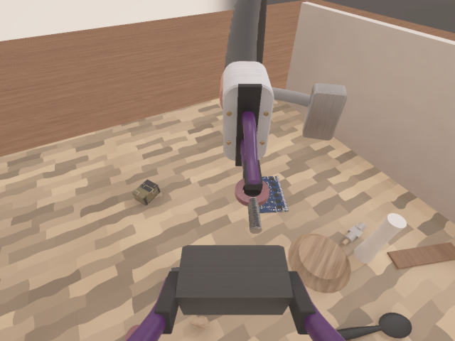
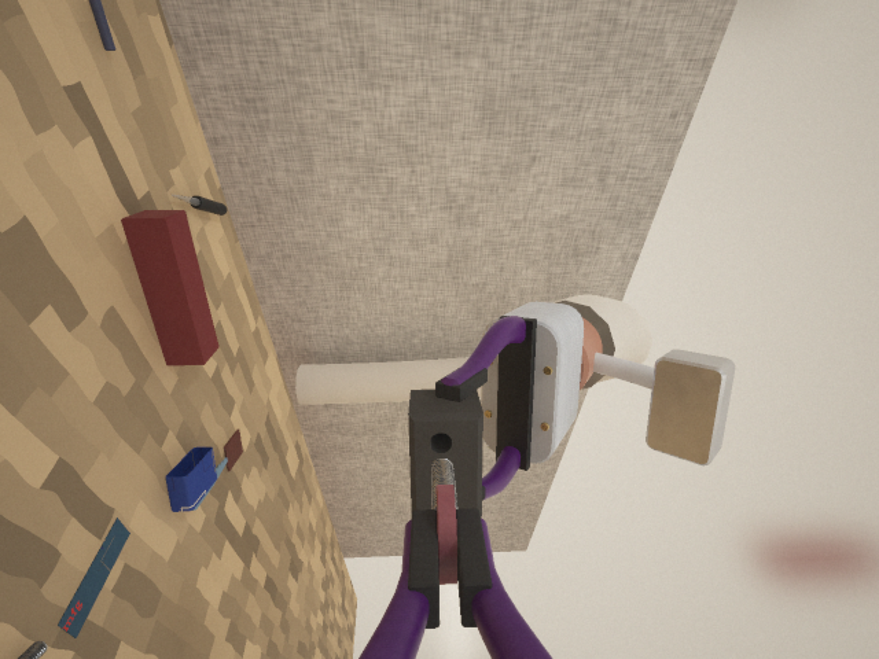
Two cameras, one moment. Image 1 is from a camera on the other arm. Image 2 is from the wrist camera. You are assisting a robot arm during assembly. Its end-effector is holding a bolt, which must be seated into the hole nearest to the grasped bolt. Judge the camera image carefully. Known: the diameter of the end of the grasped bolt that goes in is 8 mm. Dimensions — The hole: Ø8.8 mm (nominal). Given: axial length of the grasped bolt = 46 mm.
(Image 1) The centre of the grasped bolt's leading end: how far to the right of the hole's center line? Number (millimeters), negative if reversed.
0.0
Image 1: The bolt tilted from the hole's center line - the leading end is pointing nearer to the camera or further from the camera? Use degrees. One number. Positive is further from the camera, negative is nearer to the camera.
0
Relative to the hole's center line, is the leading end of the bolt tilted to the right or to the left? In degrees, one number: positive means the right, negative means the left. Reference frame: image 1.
0
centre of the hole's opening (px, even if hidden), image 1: (258, 257)
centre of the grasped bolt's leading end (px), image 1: (255, 230)
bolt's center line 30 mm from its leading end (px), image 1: (252, 194)
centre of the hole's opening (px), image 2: (440, 443)
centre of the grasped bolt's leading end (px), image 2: (442, 467)
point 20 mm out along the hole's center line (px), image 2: (442, 471)
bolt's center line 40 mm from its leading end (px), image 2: (447, 550)
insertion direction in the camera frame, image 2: [-0.02, -0.27, 0.96]
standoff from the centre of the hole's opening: 17.4 mm
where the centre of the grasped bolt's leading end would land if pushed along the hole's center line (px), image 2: (440, 443)
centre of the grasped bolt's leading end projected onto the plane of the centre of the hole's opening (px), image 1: (258, 257)
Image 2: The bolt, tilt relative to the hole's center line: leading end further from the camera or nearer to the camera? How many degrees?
0°
